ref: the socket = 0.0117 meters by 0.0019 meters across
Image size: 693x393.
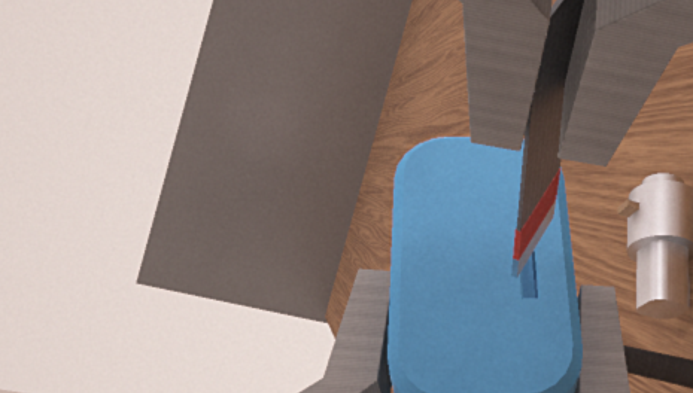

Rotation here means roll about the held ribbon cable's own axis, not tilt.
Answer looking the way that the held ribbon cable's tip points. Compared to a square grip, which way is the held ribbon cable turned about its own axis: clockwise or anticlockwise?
Clockwise
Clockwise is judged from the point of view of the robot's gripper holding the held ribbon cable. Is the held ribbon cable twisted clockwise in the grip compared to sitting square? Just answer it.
Yes
